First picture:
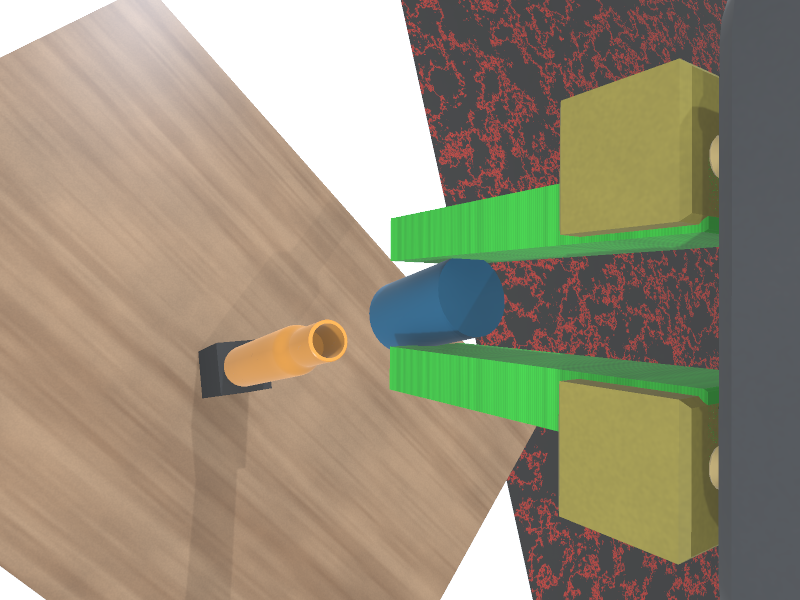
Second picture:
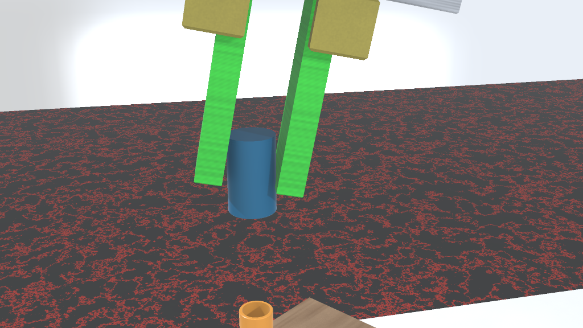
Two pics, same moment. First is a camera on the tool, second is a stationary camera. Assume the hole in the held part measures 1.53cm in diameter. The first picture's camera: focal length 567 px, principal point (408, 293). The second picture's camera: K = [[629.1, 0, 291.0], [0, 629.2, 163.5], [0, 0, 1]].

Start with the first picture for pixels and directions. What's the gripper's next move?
It's lined up and straight, so guide it straight on.
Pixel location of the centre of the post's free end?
(328, 340)
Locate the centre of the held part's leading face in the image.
(399, 317)
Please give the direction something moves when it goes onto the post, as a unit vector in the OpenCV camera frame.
[-0.53, 0.19, 0.82]
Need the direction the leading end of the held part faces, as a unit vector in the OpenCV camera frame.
[-0.54, 0.19, 0.82]
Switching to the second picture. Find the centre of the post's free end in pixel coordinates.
(256, 309)
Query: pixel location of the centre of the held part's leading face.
(252, 209)
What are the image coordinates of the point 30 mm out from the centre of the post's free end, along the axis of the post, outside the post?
(254, 241)
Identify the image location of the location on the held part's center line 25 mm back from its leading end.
(251, 145)
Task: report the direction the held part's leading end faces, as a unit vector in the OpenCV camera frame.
[0.00, 0.94, 0.33]
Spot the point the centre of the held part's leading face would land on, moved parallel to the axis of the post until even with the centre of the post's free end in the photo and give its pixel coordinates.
(254, 309)
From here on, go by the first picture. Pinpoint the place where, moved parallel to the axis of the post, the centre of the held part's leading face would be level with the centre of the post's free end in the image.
(328, 339)
